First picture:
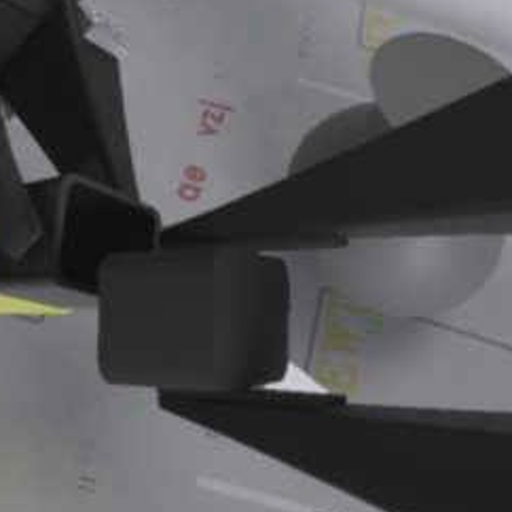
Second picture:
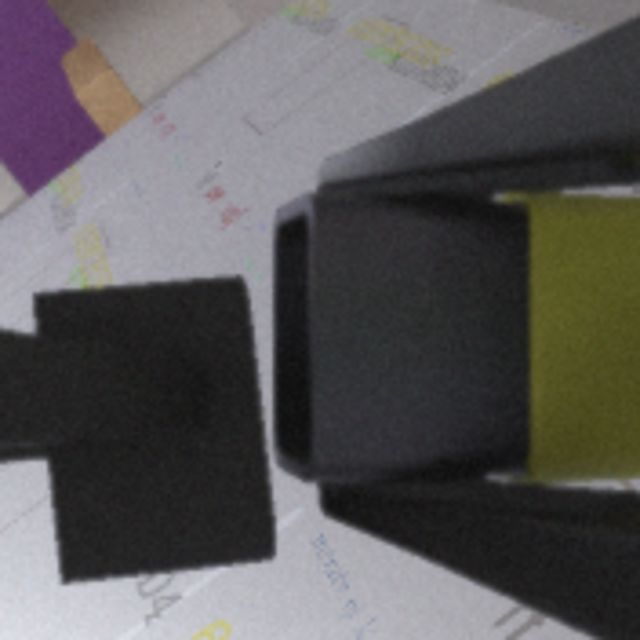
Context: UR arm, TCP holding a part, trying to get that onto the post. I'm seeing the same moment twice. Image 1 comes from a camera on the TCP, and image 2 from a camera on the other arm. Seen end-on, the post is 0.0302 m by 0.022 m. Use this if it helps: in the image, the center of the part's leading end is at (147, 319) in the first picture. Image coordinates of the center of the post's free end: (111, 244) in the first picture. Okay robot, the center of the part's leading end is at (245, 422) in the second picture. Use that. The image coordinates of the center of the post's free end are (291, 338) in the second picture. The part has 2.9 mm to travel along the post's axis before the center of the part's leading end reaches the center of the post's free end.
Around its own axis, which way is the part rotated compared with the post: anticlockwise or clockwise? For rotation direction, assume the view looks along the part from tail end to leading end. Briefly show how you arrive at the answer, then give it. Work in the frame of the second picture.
Across its leading end, its midline runs from (230, 288) to (261, 558)
Matched to the post, that would run from (233, 285) to (257, 556)
So it's rolled about 9° anticlockwise
=> anticlockwise

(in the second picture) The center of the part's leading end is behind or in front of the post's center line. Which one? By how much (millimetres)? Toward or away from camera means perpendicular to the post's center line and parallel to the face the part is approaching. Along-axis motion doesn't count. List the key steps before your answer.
The second picture: leading end at (245, 422), post at (291, 338)
The first picture: leading end at (147, 319), post at (111, 244)
Let g be the gap along the axis, d the offset away from the second picture's camera, and s the offset downward in the second picture
s ≈ 9.6 mm
In the second picture it looks 5.5 mm out along the axis: 0.98 g + 0.2 d - 0.01 s = 5.5
In the first picture it looks 15.9 mm across the axis (down is positive): 0.97 d + 0.26 s = 15.9
Solving: g = 2.9 mm, d = 13.8 mm
=> behind, 13.8 mm

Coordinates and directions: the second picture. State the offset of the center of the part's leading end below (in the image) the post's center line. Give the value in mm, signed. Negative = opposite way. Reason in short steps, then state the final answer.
Leading end at (245, 422), post at (291, 338)
Gap along the axis ≈ 2.9 mm
Pushed straight on, it lands at (269, 422)
Its miss has a component of 83.6 px toward the bottom of the picture
Scale that way ≈ 8.69 px/mm
Offset = 83.6 / 8.69 = 9.6 mm
=> +9.6

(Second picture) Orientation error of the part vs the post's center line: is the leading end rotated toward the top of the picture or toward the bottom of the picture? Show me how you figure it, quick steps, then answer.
Leading end at (245, 422)
10 mm back along its center line: (163, 430)
If it were straight, that would be at (163, 423)
The difference has a component of 7.4 px toward the bottom of the picture
At about 8.39 px/mm, that's 7.4 / 8.39 = 0.9 mm
Its tail end leans asin(0.9 / 10) = 5° that way, so its leading end points toward the top of the picture
=> up
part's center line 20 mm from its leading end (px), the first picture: (234, 319)
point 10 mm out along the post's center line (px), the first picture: (149, 240)
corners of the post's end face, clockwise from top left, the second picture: (272, 211), (313, 188), (313, 487), (272, 465)
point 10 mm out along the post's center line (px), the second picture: (201, 338)
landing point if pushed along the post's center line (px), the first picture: (136, 319)

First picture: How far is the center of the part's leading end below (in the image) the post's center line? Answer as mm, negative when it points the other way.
+15.4

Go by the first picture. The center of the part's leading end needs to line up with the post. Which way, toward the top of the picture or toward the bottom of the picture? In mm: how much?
up, 15.4 mm

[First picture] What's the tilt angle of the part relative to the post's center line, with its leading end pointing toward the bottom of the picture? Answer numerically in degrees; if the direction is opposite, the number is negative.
0
